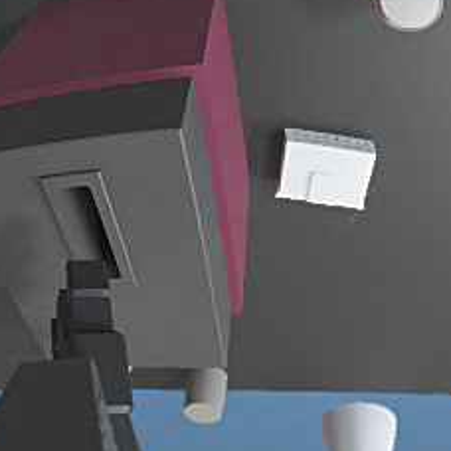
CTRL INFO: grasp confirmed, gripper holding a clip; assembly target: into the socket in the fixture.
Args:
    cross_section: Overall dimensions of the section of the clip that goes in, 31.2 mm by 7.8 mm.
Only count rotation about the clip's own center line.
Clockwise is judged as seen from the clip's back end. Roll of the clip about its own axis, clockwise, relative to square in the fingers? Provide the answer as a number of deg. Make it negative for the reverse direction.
+24
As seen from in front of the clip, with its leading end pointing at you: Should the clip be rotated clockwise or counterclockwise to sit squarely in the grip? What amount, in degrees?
24° clockwise
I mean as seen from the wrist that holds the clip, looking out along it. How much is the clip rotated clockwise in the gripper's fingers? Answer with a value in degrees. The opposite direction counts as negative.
+24
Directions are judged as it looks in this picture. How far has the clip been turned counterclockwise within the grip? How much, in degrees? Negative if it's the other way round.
-24
